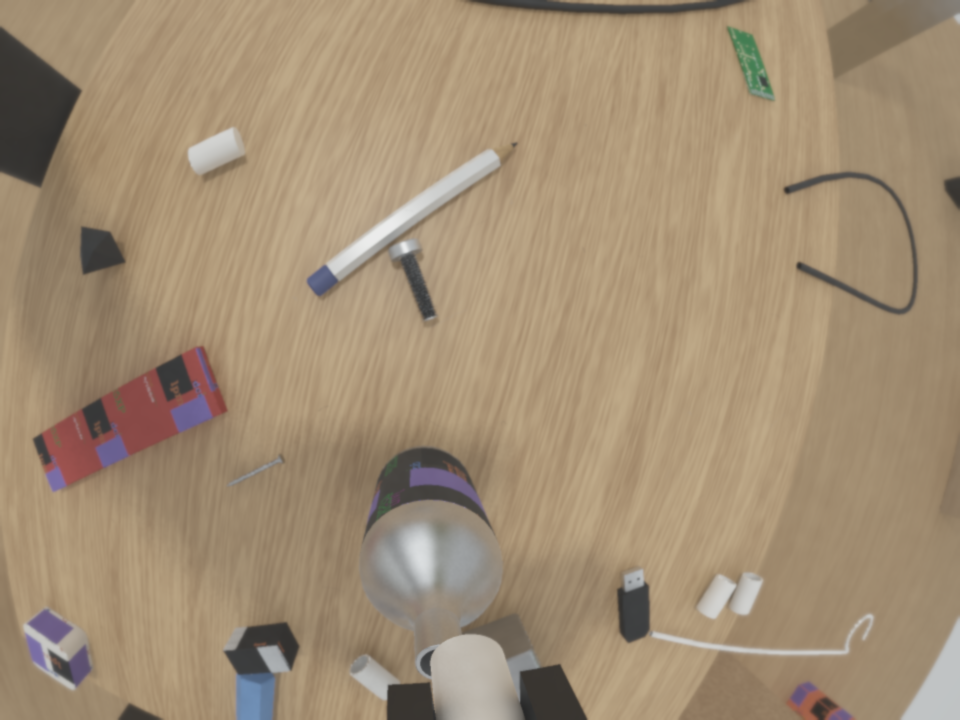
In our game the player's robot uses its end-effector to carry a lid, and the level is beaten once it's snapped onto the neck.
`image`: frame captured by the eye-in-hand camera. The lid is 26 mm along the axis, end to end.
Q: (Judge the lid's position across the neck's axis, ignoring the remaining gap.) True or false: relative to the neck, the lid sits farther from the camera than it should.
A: False
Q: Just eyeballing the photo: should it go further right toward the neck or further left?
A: It should go further left.
